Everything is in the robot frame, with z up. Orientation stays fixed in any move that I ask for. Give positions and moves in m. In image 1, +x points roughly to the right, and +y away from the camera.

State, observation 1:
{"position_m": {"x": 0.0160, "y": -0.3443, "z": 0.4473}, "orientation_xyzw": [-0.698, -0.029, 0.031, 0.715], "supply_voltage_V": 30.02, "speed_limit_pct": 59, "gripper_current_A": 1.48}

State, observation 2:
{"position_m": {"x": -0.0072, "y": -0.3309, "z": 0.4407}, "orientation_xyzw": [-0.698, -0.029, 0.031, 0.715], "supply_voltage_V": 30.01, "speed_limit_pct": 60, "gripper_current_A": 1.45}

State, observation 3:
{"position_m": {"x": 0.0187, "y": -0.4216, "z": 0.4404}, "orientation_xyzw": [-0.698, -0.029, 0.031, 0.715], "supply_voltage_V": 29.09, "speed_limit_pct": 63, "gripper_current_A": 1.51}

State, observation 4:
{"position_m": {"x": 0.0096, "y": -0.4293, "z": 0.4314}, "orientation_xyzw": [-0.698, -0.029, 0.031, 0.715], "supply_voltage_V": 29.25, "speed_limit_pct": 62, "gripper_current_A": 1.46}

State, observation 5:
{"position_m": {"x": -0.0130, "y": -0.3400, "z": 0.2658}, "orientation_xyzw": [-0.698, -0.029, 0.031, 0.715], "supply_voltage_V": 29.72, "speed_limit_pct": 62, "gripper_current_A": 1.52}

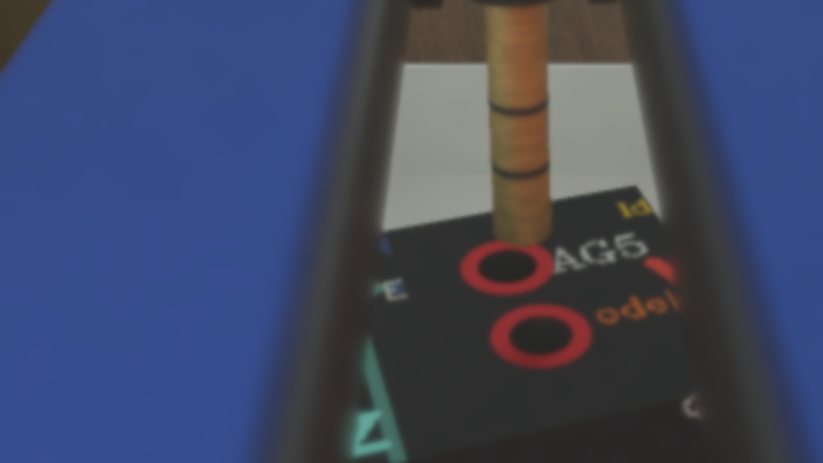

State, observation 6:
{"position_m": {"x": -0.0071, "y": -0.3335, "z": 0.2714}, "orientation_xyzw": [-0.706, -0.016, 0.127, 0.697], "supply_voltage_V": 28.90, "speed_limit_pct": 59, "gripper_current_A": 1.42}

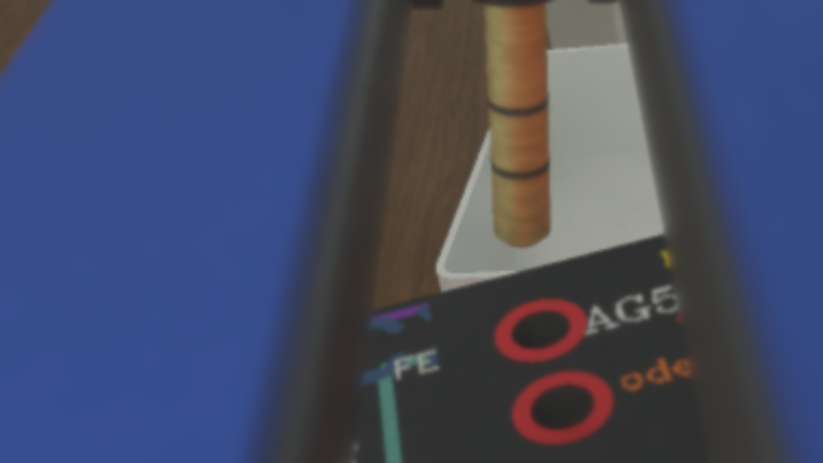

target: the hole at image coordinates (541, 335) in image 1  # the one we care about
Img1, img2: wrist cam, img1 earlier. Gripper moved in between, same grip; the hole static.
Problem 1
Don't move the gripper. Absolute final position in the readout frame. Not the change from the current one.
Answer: {"x": -0.0071, "y": -0.3335, "z": 0.2714}
